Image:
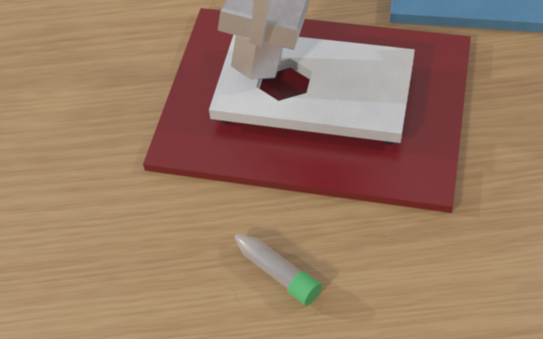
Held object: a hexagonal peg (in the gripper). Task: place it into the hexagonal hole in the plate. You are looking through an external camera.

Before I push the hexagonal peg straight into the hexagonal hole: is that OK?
Not yet. Tilt the hexagonal peg's back end 13 degrees left and 10 degrees closer to the camera, pivoting on its lower end. Move the hexagonal peg 1.32 cm right and 0.49 cm closer to the camera. Then slide it straight in.
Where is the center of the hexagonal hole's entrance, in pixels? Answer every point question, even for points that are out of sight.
(284, 79)
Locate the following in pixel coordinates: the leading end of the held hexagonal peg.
(255, 66)
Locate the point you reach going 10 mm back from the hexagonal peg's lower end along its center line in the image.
(258, 49)
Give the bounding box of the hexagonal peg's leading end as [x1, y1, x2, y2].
[233, 54, 276, 79]
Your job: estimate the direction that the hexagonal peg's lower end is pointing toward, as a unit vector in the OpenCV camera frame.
[-0.16, 0.73, 0.66]
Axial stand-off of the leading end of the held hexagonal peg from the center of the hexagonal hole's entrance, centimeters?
0.51 cm
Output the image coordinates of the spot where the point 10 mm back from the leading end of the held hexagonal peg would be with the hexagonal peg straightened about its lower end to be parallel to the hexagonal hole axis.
(253, 51)
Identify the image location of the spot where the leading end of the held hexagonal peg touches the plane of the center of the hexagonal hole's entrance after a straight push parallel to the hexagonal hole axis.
(255, 73)
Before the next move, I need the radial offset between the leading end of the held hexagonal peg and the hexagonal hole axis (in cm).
1.41 cm
